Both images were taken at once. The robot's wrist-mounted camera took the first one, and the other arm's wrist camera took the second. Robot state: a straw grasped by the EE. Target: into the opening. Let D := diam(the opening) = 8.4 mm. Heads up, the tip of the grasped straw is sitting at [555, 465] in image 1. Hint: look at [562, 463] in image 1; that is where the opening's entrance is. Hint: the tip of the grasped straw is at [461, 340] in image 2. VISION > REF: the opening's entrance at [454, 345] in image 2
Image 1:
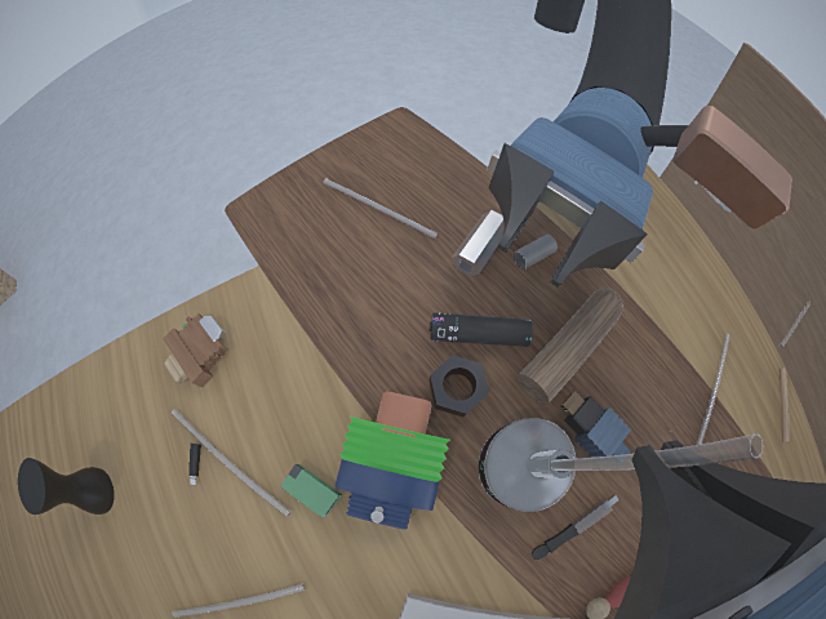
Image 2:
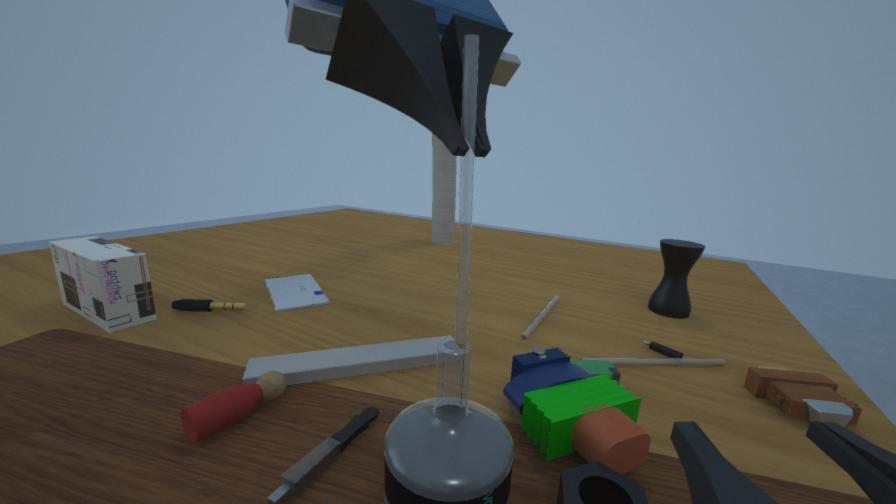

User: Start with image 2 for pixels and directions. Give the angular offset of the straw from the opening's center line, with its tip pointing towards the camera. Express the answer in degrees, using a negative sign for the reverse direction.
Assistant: 0
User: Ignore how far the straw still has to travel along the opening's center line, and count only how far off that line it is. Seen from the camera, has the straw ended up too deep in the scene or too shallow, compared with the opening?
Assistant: Too deep
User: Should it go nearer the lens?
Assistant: Yes
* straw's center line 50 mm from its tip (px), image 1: [613, 462]
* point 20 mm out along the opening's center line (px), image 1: [580, 462]
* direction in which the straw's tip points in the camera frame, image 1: [-0.03, 0.39, 0.92]
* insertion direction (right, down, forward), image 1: [0.00, 0.40, 0.92]
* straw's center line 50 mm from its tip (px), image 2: [465, 218]
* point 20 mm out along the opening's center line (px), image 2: [457, 298]
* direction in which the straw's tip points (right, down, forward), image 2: [-0.02, 0.97, 0.26]
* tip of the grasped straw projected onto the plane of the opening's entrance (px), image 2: [461, 342]
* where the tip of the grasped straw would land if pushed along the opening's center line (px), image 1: [555, 465]
